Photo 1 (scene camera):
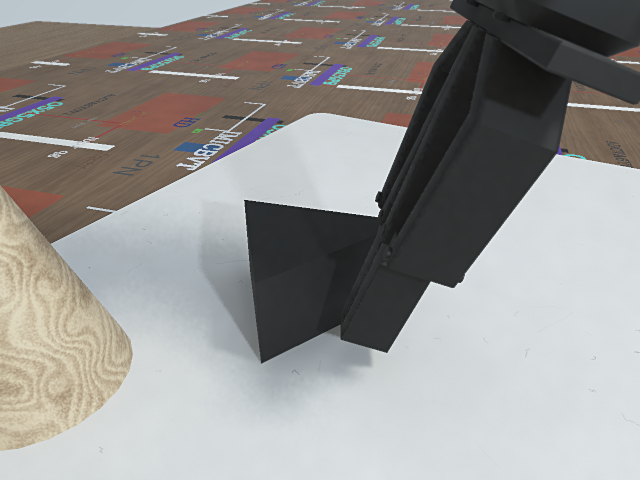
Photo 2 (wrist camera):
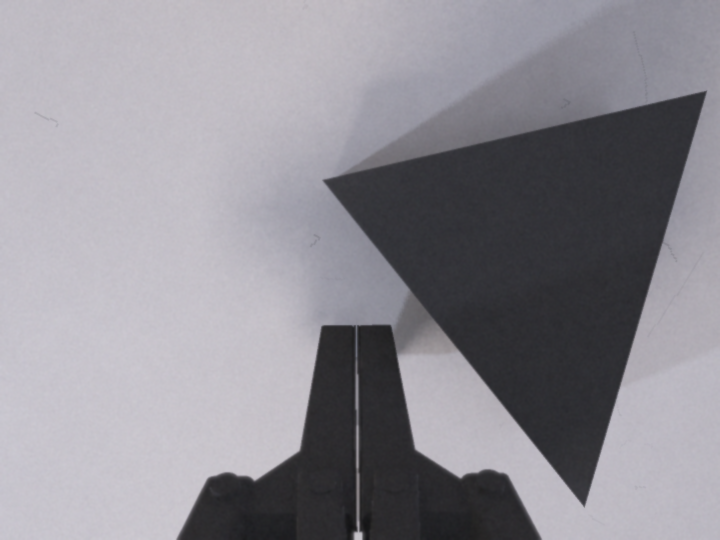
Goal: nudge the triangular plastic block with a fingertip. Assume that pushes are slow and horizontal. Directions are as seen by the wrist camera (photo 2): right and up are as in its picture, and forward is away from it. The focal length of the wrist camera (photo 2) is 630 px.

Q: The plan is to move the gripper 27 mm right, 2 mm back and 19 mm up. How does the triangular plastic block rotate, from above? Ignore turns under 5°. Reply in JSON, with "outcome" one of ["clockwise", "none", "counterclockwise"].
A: {"outcome": "none"}

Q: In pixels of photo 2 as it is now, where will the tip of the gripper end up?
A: (469, 282)
